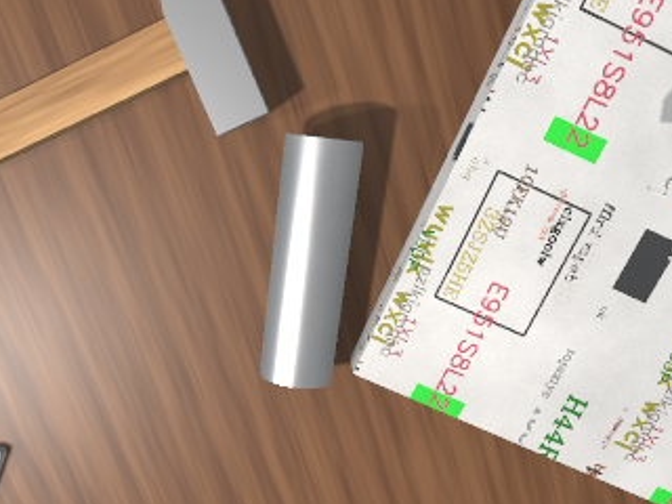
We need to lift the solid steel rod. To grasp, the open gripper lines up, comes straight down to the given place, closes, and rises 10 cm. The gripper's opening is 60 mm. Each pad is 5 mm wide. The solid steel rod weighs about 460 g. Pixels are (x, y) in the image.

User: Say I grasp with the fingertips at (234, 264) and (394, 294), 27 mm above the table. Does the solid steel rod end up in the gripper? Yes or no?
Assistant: No
